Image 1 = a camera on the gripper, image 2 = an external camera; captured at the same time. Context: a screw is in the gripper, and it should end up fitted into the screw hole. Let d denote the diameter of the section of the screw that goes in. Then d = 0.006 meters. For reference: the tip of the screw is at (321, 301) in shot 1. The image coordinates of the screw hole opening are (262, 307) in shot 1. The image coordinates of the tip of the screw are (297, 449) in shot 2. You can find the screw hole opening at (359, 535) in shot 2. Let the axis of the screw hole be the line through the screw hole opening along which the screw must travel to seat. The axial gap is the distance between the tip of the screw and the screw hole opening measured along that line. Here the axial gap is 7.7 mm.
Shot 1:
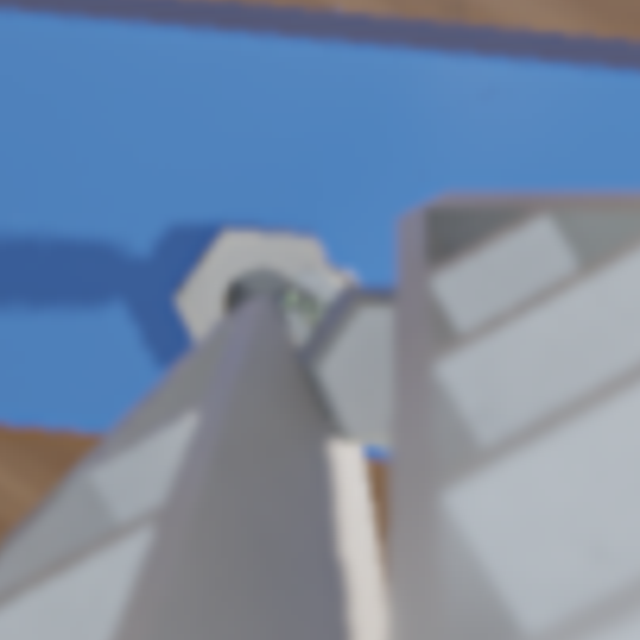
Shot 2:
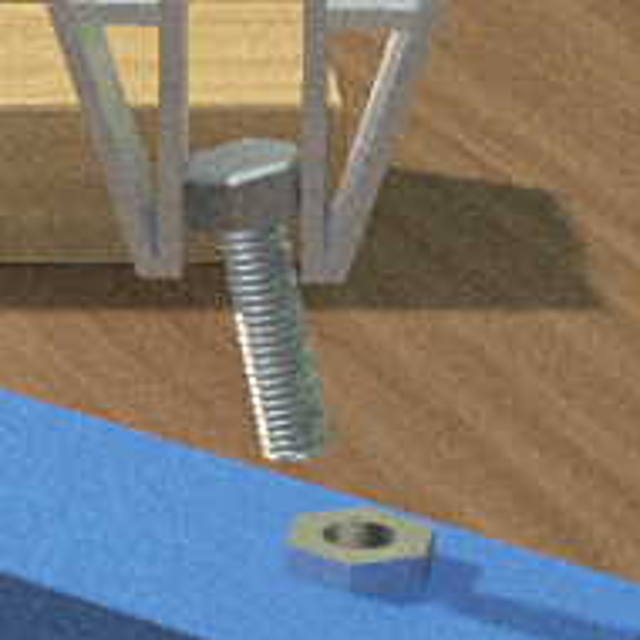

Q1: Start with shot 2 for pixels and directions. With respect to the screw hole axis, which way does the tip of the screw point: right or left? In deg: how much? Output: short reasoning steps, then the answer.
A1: Tip at (297, 449)
20 mm back along its center line: (252, 233)
If it were straight, that would be at (300, 229)
The difference has a component of 47.2 px left
At about 11.89 px/mm, that's 47.2 / 11.89 = 4.0 mm
Its back end leans asin(4.0 / 20) = 12° that way, so its tip points right
Final answer: Right, 12 deg
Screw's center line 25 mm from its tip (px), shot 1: (387, 368)
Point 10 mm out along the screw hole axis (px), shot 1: (259, 346)
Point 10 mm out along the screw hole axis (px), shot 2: (361, 426)
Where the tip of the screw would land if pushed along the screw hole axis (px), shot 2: (297, 532)
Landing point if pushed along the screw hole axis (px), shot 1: (320, 273)
